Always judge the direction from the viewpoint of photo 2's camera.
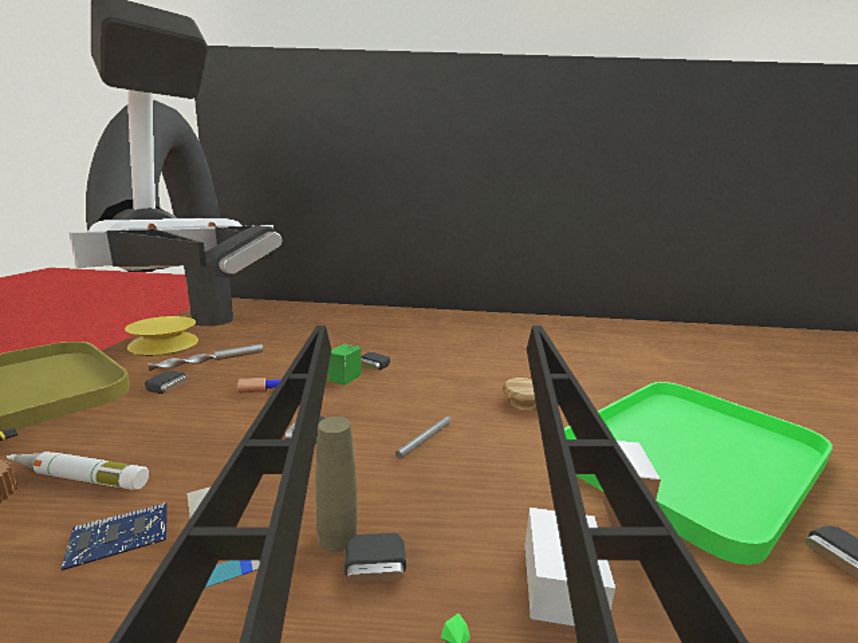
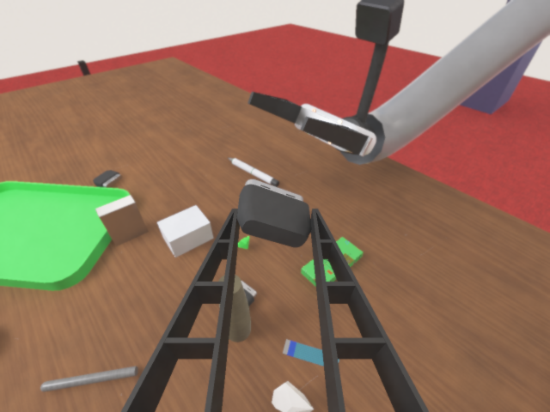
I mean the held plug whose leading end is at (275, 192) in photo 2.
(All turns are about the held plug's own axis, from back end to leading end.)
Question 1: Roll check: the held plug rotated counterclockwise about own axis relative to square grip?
No
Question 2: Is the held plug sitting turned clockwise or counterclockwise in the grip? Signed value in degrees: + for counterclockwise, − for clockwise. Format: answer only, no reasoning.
-25
